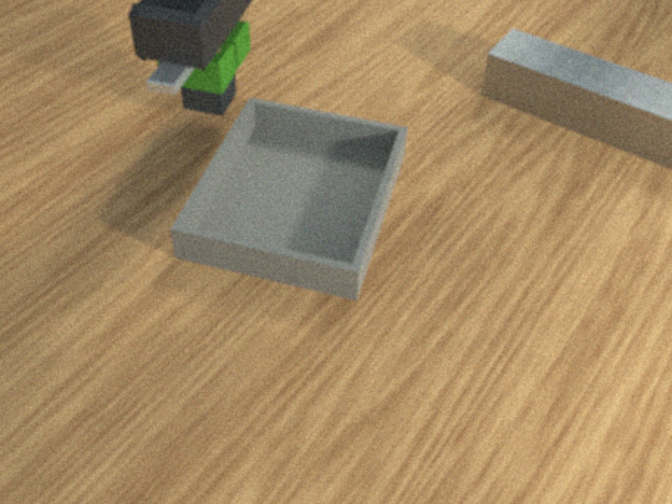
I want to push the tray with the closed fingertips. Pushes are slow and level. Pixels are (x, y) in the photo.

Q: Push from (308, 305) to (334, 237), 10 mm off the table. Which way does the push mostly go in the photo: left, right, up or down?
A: up

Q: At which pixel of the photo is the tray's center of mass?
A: (297, 194)

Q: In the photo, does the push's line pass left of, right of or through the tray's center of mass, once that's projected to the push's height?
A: Right of it

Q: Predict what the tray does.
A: It slides, and turns counterclockwise by about 10° (seen from above).
